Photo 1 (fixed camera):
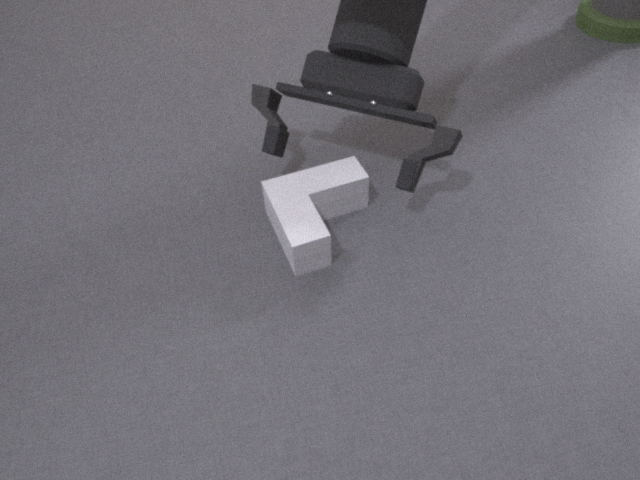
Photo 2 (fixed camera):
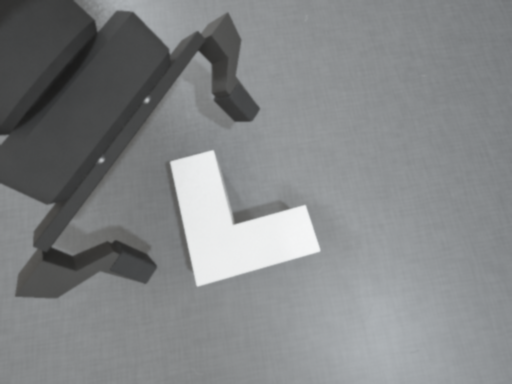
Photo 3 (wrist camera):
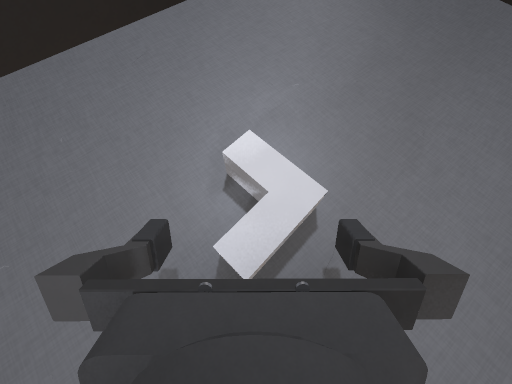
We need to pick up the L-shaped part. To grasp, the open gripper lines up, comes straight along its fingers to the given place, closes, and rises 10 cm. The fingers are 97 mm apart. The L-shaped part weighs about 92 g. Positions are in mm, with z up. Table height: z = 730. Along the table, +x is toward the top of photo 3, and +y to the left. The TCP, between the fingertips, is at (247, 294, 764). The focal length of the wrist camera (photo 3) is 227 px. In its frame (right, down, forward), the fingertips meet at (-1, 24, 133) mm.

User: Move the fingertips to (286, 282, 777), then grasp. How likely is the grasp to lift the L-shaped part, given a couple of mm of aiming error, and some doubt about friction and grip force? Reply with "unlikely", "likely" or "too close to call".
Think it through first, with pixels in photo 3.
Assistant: Open fingertips: (193, 163) and (354, 163)
Their height above the table: 47 mm
Way in: clear.
Between the pads: nothing. They close 15 mm to the side of it.
Answer: unlikely

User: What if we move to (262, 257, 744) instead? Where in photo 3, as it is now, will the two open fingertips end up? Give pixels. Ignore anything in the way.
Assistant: (236, 219) and (375, 218)

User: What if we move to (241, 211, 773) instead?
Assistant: (316, 239) and (494, 239)
